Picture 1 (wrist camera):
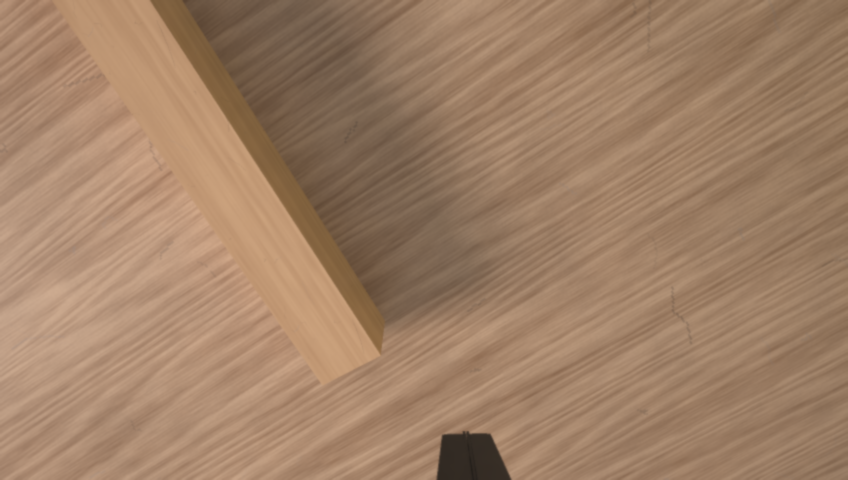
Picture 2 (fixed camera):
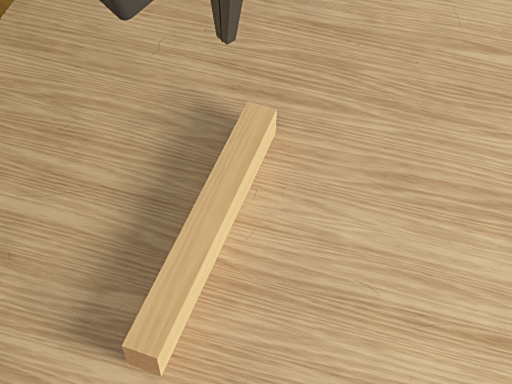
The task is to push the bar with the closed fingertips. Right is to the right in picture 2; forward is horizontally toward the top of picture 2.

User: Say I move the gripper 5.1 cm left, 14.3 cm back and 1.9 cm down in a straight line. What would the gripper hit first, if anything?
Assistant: Nothing
